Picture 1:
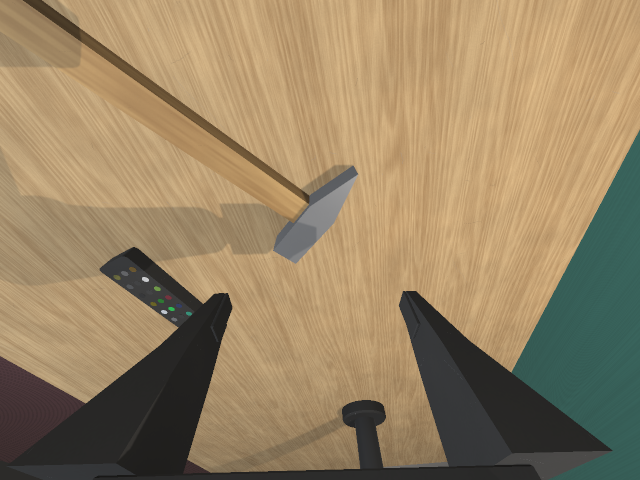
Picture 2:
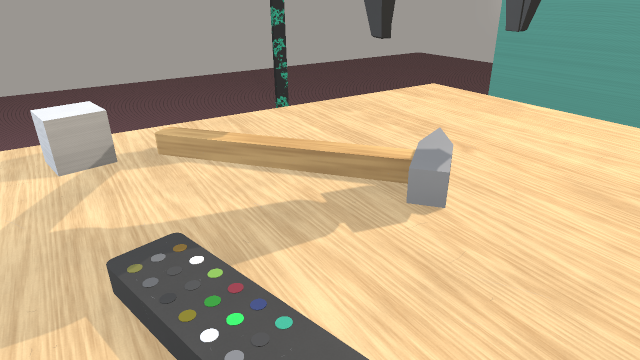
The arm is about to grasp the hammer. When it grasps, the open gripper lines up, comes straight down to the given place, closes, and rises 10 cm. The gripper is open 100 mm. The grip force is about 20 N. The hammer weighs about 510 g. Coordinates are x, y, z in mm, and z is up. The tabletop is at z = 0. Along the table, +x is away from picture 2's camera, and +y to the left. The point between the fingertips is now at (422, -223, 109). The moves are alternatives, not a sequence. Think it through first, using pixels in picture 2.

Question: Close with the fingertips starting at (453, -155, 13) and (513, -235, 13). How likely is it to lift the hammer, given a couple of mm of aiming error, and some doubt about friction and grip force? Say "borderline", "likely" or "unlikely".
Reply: Open fingertips: (347, 153) and (426, 130)
Their height above the table: 13 mm
Way in: a finger hits the hammer at (352, 148).
Answer: unlikely

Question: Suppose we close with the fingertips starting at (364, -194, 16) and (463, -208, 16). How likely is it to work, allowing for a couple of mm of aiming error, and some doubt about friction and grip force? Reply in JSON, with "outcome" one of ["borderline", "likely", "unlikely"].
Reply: Open fingertips: (416, 196) and (408, 145)
Their height above the table: 16 mm
Way in: clear.
The fingers overlap it by 11 mm from their tips.
Width at the pads: 62 mm
Once gripped, the pads press on it about 10° from head-on.
Weight: about 510 g
Center of mass: (409, 164), 14 mm horizontally from the middle of where it's gripped
The pads can hold that.
Answer: {"outcome": "likely"}

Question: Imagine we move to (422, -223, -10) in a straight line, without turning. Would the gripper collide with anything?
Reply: Path of the gripper's tip: (452, 34) to (435, 192)
Height above the table: 109 mm to -10 mm
After 110 mm, a finger hits the table at (484, 170).
Answer: Yes.

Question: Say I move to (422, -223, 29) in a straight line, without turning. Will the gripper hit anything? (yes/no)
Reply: Path of the gripper's tip: (452, 34) to (439, 146)
Height above the table: 109 mm to 29 mm
Nothing is in the way.
Answer: no

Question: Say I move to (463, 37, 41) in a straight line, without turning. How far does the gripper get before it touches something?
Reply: Path of the gripper's tip: (452, 34) to (117, 121)
Height above the table: 109 mm to 41 mm
After 255 mm, a finger hits the plastic cube at (56, 118).
Answer: About 255 mm
